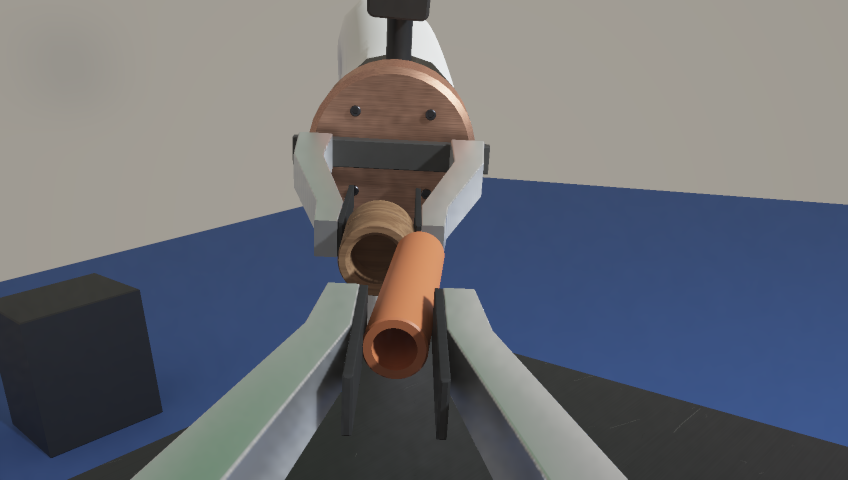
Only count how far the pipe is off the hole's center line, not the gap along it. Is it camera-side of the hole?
Yes.

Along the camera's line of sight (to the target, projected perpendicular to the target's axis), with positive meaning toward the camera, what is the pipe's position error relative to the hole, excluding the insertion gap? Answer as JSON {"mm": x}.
{"mm": 4.2}

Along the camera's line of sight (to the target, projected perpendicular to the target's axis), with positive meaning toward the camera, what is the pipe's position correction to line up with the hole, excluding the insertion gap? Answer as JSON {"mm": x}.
{"mm": -4.2}

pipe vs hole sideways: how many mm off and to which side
12.4 mm, right

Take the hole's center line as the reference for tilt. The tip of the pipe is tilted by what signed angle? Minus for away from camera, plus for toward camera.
-3°

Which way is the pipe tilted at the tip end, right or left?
Right

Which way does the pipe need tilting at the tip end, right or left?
Left

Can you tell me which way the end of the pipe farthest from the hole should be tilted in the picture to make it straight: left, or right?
Right
